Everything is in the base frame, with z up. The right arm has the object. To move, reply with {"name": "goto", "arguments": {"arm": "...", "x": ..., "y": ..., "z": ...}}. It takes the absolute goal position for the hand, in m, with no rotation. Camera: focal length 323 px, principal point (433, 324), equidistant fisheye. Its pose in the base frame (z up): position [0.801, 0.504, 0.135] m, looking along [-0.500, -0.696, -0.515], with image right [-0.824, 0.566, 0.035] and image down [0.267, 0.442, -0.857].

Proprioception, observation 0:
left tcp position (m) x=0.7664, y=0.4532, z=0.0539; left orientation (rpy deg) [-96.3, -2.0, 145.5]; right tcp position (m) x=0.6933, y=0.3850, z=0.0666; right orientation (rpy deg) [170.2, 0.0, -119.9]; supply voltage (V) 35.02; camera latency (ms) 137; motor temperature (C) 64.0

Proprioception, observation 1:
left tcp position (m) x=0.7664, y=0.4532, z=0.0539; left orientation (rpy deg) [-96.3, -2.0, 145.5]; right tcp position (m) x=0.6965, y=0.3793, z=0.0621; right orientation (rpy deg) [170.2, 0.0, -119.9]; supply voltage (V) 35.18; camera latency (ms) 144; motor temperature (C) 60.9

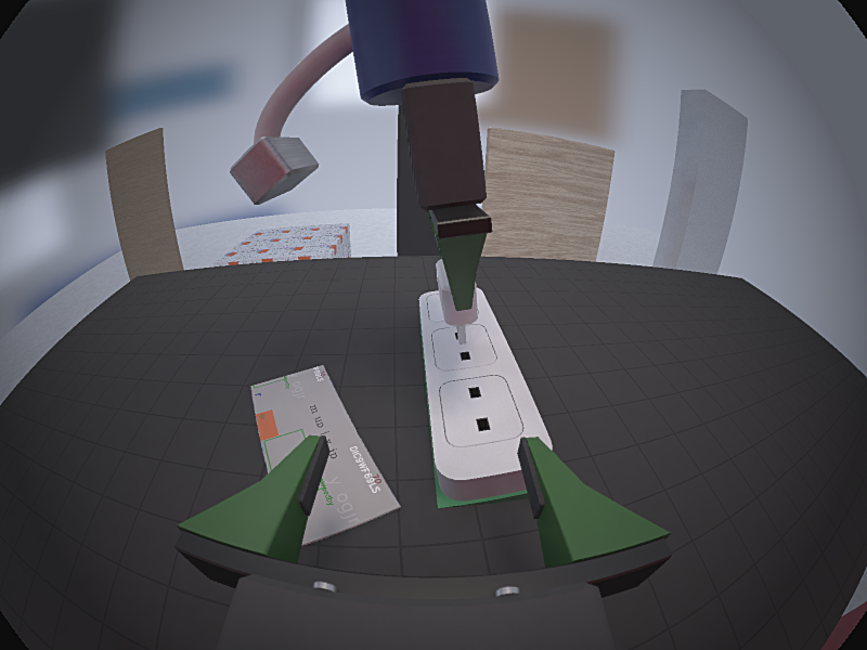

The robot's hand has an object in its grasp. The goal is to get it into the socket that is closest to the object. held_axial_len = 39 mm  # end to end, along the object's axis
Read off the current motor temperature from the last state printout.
60.9 C
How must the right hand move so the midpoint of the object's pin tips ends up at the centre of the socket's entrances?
{"name": "goto", "arguments": {"arm": "right", "x": 0.6941, "y": 0.3807, "z": 0.0514}}
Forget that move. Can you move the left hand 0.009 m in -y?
{"name": "goto", "arguments": {"arm": "left", "x": 0.7664, "y": 0.4442, "z": 0.0539}}
